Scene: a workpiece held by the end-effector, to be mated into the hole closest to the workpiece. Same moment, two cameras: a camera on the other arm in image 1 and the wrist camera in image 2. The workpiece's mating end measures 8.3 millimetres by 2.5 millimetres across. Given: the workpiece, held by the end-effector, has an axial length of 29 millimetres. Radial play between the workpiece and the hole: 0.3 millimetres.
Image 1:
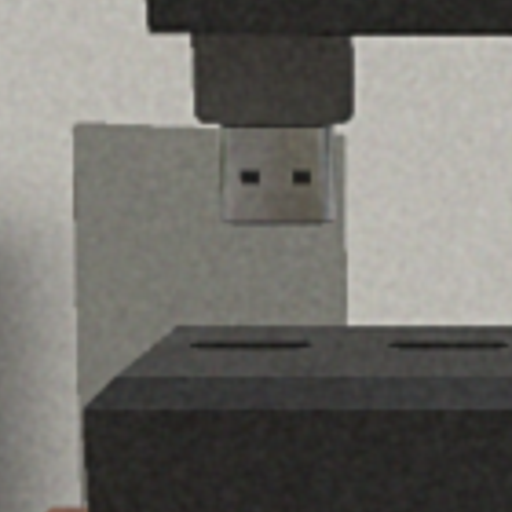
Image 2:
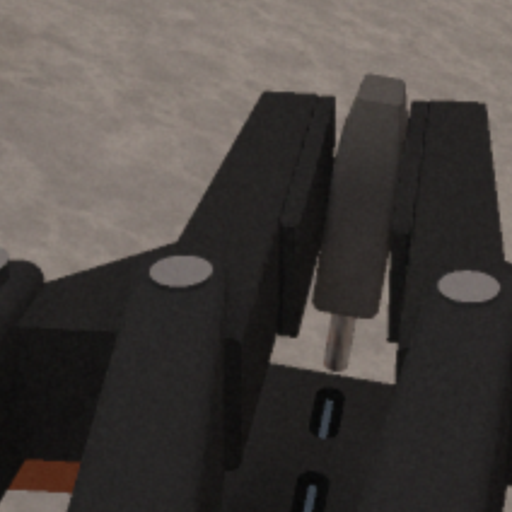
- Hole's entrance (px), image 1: [251, 345]
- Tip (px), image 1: [279, 222]
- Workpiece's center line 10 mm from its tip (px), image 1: [275, 79]
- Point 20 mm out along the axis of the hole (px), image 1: [241, 62]
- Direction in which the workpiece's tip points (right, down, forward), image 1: [0.00, 0.97, 0.24]
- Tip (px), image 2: [338, 350]
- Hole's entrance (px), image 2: [327, 412]
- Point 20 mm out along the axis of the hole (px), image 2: [357, 241]
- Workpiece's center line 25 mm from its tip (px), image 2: [376, 125]
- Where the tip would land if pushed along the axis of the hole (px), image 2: [325, 425]
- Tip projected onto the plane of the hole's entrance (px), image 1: [283, 344]
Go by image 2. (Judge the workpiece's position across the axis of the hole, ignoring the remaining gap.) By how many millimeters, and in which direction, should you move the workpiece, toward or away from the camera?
2 mm away from the camera
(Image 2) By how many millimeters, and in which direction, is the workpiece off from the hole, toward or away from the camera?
2 mm toward the camera
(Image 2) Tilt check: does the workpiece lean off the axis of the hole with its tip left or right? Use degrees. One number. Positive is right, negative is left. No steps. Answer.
0
